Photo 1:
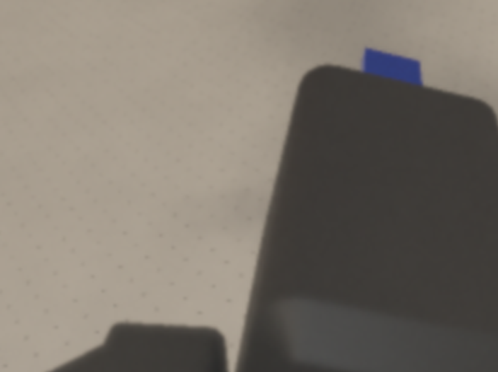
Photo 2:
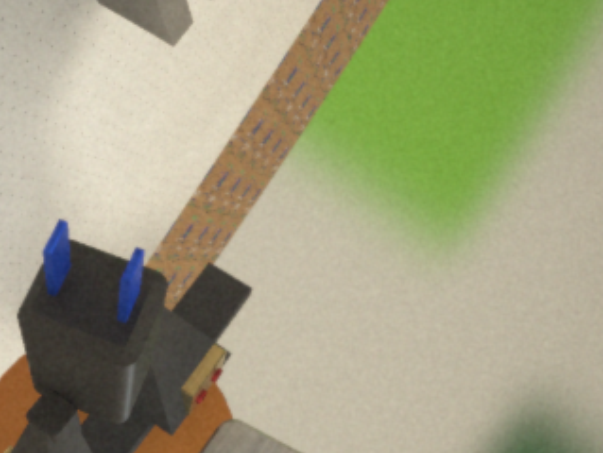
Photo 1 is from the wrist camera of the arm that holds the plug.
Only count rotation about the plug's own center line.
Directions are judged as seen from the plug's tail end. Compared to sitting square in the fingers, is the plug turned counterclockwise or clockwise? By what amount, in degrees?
14° clockwise
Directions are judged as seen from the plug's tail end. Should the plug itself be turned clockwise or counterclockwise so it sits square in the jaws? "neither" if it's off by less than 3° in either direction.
counterclockwise
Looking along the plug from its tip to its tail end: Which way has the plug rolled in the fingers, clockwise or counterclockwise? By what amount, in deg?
14° counterclockwise
